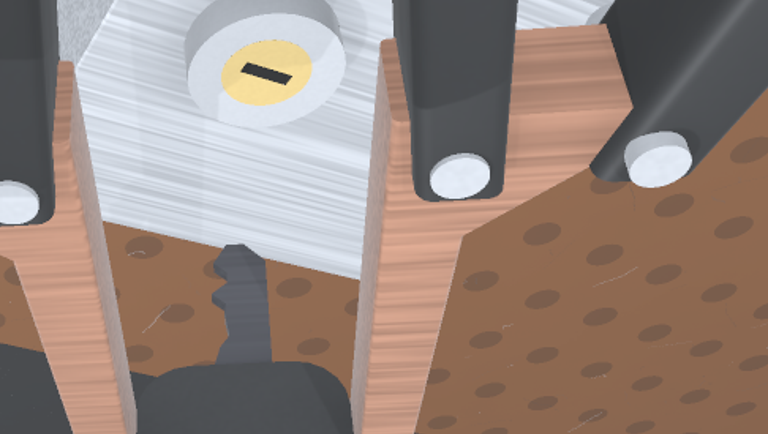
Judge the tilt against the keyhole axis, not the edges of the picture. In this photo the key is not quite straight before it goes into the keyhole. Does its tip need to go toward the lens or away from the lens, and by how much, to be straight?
Toward the lens, 5°
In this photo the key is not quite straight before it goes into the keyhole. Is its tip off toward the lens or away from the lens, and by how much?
Away from the lens, 5°
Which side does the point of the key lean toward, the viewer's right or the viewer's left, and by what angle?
The viewer's right, 4°
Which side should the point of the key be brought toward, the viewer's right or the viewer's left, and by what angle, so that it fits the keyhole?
The viewer's left, 4°
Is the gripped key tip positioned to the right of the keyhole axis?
no
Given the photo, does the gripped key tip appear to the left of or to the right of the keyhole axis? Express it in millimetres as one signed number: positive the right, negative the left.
-8.0
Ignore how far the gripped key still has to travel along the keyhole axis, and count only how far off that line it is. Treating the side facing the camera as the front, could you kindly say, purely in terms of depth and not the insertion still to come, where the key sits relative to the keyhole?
In front of it
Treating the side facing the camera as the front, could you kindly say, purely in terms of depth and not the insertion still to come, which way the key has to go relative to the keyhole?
Toward the back
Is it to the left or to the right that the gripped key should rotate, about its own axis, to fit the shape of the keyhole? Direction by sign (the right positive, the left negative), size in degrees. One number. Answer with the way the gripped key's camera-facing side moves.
31
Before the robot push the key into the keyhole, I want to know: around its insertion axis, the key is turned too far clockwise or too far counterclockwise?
Too far counterclockwise
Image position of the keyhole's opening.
(266, 73)
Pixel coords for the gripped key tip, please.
(234, 249)
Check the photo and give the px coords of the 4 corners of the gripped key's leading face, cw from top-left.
(225, 244), (243, 243), (243, 253), (226, 254)
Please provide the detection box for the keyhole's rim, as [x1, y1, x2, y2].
[239, 61, 293, 85]
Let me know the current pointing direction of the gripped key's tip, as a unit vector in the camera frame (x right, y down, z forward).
[0.00, -0.81, 0.58]
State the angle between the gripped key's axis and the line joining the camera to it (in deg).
49°
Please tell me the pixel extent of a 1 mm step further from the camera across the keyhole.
4.7
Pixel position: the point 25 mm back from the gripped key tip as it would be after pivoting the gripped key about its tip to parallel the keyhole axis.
(257, 416)
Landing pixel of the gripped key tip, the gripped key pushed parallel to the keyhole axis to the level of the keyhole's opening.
(208, 55)
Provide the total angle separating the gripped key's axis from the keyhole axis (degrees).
6°
